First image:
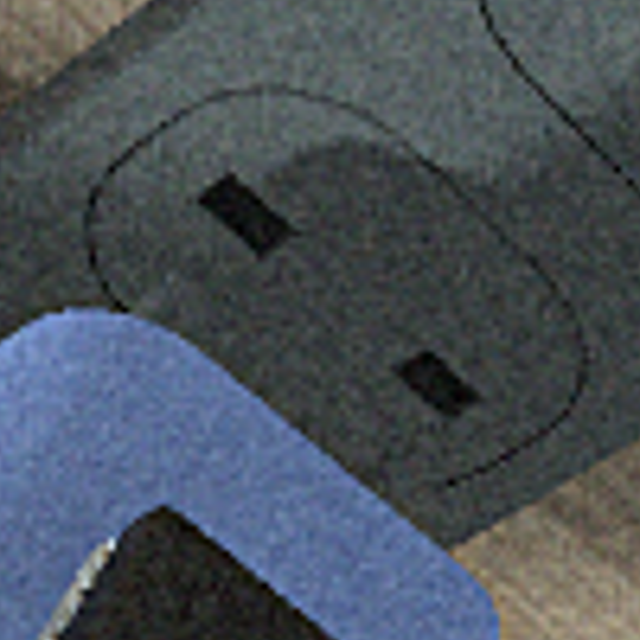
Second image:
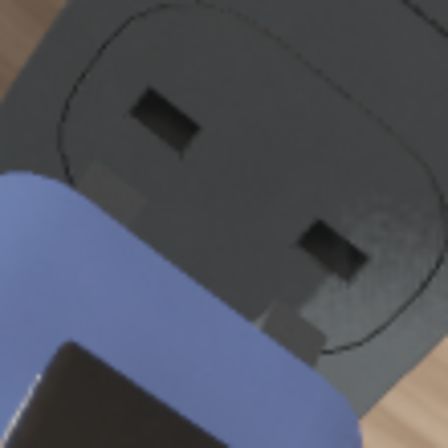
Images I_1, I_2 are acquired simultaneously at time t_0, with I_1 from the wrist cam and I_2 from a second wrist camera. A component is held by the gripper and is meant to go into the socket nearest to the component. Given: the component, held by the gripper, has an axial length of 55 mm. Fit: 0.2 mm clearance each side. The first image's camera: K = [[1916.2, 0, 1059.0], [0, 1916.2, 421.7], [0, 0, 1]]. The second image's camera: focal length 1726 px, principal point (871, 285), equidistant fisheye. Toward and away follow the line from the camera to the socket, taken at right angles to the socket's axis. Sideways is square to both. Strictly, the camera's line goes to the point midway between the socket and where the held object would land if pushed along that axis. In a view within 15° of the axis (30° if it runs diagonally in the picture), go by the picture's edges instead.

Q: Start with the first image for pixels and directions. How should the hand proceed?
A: It's lined up and straight, so slide it straight in.
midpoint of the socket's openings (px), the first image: (343, 305)
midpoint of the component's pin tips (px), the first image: (302, 397)
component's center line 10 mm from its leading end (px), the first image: (264, 476)
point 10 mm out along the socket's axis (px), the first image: (310, 374)
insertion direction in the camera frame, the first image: [-0.02, -0.62, 0.78]
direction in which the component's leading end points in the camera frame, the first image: [-0.02, -0.63, 0.78]
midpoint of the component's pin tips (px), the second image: (204, 258)
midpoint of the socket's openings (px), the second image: (247, 188)
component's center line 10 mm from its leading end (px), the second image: (168, 319)
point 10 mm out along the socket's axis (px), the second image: (215, 242)
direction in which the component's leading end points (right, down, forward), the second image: [0.02, -0.56, 0.83]
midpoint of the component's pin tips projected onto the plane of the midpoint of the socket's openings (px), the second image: (246, 187)
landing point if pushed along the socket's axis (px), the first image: (344, 306)
